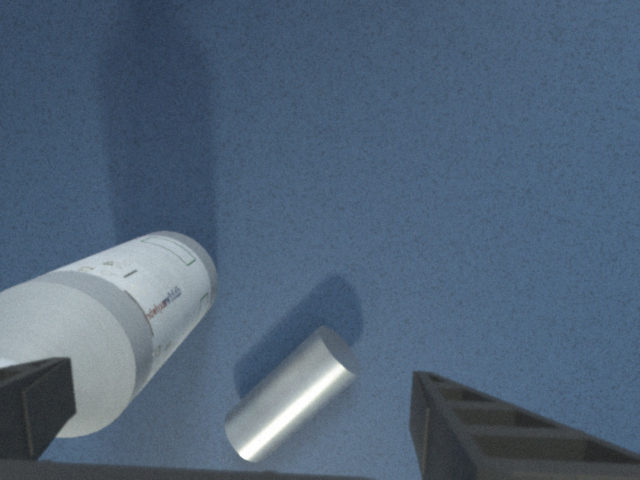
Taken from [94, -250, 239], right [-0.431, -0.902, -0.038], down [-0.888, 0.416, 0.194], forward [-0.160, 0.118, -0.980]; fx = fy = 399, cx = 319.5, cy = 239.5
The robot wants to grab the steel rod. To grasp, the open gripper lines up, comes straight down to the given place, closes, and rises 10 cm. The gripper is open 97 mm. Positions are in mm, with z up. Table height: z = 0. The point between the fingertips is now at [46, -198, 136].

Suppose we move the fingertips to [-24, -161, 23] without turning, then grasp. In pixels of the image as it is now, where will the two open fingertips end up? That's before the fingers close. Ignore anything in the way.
[204, 402] and [364, 408]

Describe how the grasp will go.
It slips out of the fingers as they lift.

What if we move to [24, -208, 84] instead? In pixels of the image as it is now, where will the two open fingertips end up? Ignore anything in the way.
[200, 353] and [431, 362]

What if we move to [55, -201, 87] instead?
[147, 297] and [386, 306]

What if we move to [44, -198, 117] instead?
[114, 359] and [402, 371]

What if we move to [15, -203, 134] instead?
[145, 461] and [466, 476]
